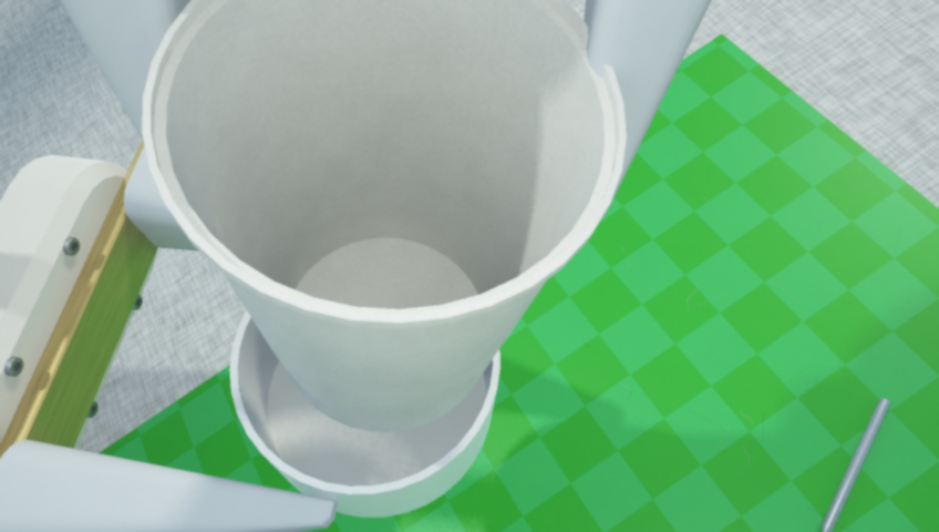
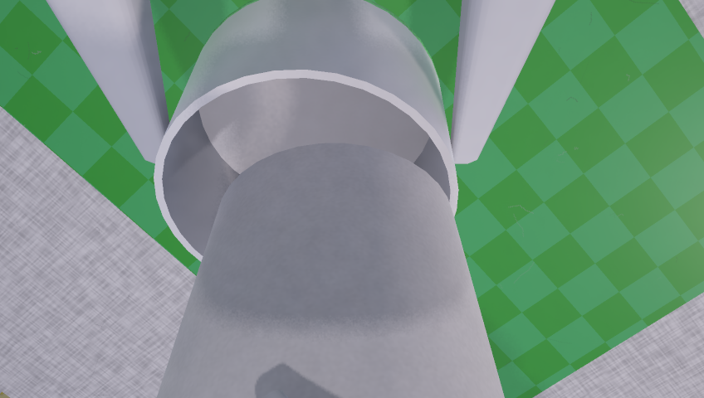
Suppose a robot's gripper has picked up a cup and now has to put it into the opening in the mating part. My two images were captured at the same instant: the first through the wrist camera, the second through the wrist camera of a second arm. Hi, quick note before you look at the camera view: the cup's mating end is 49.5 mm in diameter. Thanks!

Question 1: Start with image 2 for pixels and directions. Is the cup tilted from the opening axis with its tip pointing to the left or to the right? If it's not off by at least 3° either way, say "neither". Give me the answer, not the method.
neither
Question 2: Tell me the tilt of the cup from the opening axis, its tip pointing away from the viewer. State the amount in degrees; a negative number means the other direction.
-4
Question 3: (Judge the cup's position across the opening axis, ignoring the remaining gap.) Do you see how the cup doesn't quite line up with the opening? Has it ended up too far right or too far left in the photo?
It's ended up too far right.
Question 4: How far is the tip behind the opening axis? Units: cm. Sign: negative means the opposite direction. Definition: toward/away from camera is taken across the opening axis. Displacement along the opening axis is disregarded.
0.31
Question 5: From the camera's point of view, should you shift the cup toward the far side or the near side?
The near side
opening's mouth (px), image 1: (366, 356)
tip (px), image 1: (386, 328)
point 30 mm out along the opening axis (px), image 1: (353, 308)
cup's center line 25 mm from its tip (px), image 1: (387, 285)
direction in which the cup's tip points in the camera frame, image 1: [-0.11, 0.43, 0.90]
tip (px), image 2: (336, 232)
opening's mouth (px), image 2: (307, 203)
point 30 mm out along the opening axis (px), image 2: (295, 317)
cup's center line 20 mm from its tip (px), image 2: (334, 312)
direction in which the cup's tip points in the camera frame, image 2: [-0.01, -0.72, 0.70]
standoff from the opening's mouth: 0.48 cm
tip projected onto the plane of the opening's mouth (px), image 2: (336, 216)
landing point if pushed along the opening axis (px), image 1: (388, 335)
